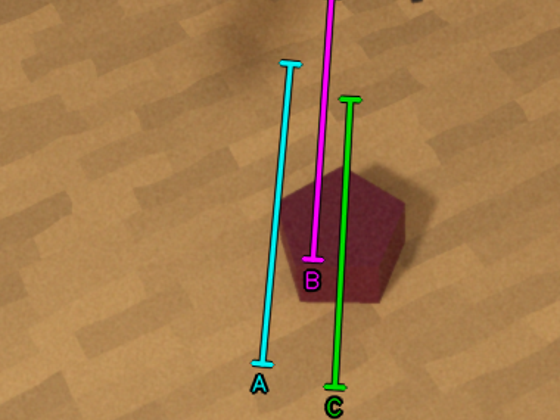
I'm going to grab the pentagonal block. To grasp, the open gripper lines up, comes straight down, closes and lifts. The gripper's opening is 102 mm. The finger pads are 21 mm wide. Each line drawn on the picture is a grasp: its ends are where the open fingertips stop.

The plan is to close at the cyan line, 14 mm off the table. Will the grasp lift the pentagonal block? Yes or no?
Yes
